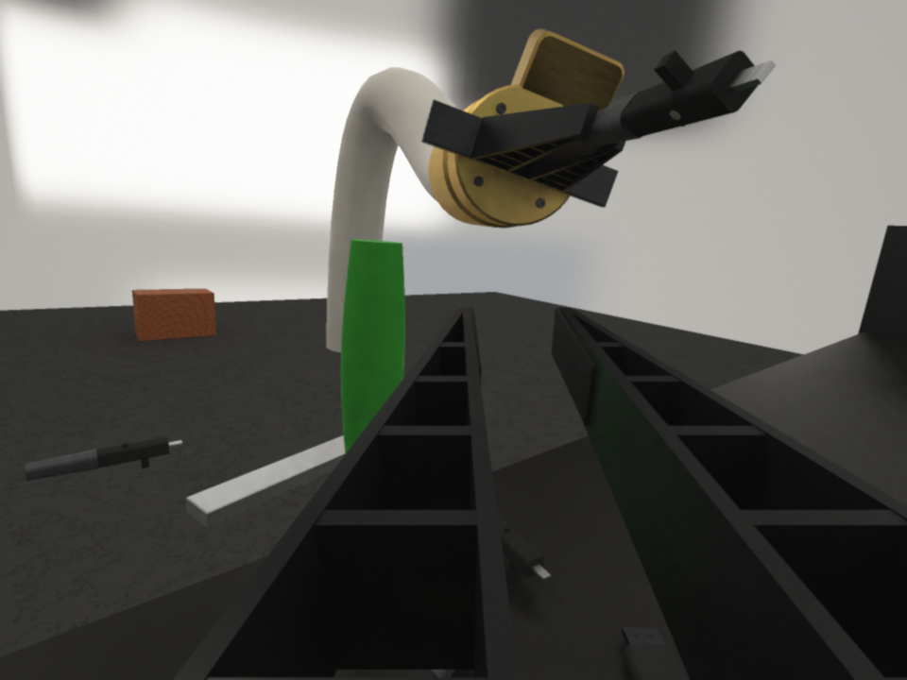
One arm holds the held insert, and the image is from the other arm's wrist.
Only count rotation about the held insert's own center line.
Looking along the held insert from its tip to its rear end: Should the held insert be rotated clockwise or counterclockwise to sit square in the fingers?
Counterclockwise

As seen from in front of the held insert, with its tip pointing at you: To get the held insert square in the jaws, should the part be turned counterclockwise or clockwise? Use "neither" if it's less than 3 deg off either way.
Counterclockwise

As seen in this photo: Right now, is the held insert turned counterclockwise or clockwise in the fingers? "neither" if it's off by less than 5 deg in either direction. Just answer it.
Clockwise

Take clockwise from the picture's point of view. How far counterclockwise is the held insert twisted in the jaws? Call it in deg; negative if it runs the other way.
-20
